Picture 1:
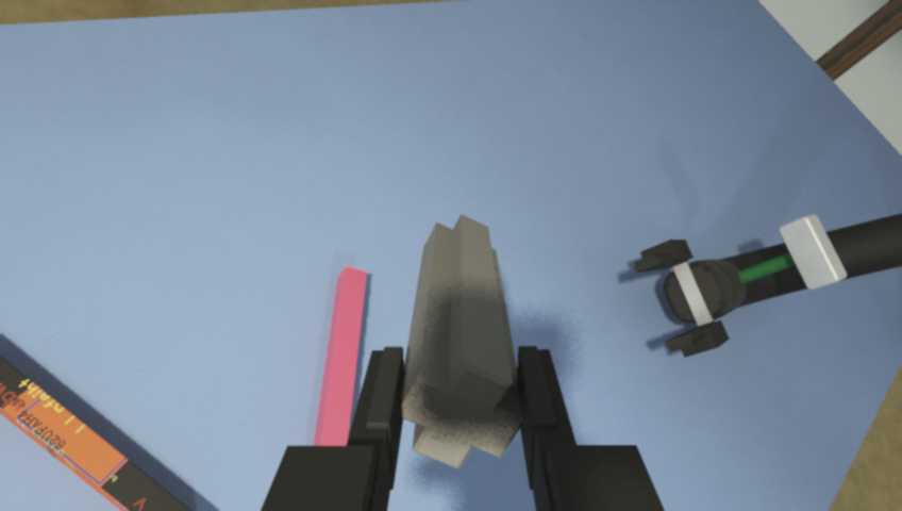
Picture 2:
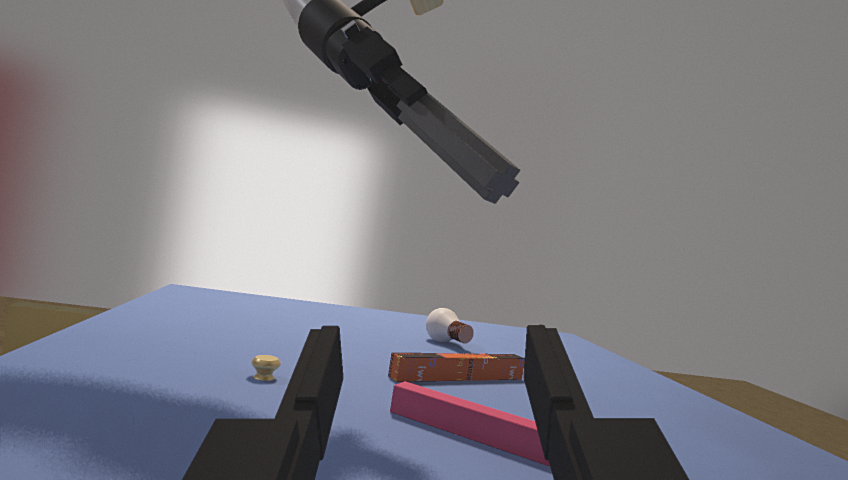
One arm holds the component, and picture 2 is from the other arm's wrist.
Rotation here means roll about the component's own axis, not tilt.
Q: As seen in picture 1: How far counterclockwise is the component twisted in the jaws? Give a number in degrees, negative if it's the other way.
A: -27

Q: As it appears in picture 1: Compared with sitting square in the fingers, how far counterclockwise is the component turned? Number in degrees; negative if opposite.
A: -27

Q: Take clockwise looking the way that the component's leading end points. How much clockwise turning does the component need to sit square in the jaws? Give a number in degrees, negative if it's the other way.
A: -27

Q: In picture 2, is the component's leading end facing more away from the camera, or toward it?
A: toward

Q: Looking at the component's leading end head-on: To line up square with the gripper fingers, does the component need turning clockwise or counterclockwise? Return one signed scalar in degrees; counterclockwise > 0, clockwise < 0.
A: -27
